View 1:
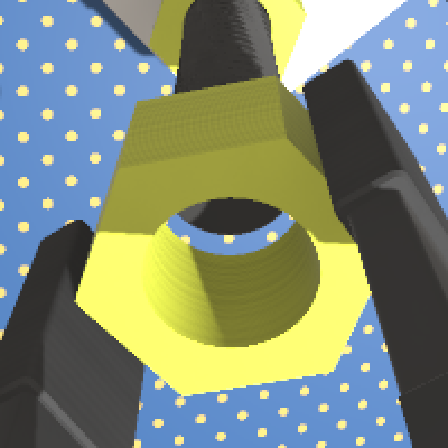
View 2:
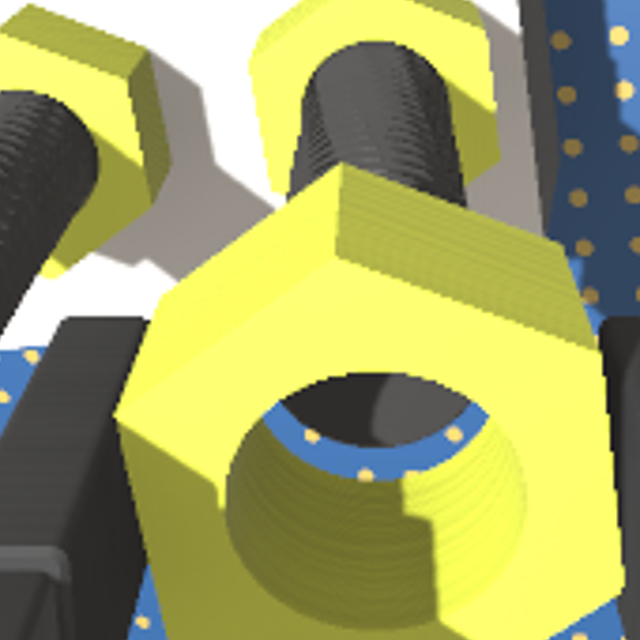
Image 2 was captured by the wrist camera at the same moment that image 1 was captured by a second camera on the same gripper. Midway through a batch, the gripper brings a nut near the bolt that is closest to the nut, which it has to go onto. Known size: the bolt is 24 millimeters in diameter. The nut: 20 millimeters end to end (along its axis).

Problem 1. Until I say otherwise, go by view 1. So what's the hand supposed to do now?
It's lined up and straight, so guide it straight on.
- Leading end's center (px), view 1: (229, 192)
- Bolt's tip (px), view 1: (229, 180)
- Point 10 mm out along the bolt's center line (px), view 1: (229, 214)
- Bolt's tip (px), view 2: (375, 353)
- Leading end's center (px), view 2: (375, 372)
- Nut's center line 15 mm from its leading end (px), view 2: (375, 465)
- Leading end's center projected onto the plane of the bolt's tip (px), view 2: (375, 352)
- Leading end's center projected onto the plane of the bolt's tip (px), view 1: (229, 180)
